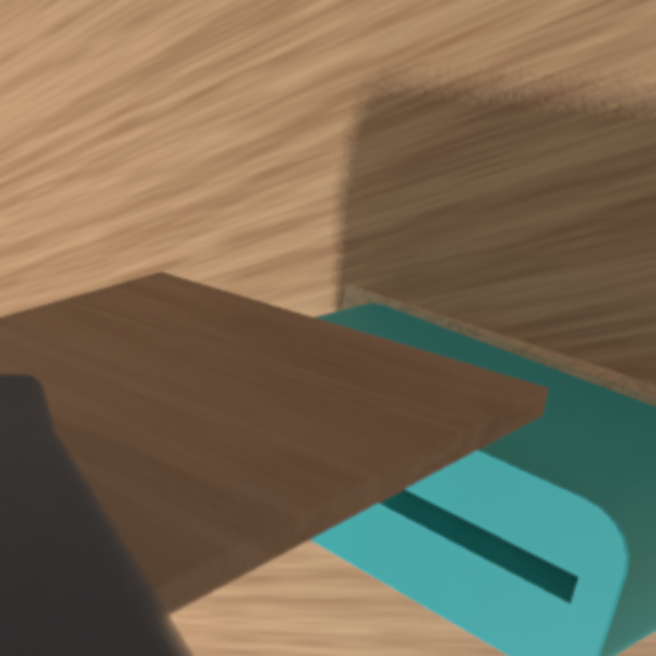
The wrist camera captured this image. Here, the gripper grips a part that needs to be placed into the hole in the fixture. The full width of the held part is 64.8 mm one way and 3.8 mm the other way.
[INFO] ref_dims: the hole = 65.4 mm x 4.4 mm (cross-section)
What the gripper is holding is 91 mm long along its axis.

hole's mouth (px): [375, 487]
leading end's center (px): [328, 333]
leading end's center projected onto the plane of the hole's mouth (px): [371, 321]
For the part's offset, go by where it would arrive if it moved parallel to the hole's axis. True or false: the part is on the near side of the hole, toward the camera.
True
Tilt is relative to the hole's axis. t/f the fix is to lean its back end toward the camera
false
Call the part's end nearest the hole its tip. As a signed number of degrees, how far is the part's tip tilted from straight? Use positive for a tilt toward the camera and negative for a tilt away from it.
-3°
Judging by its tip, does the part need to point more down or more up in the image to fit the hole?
down
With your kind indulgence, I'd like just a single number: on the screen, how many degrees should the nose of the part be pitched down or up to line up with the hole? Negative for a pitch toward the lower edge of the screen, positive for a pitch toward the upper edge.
-4°
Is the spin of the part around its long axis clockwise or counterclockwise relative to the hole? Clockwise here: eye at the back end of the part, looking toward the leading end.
counterclockwise
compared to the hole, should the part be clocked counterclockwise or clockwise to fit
clockwise
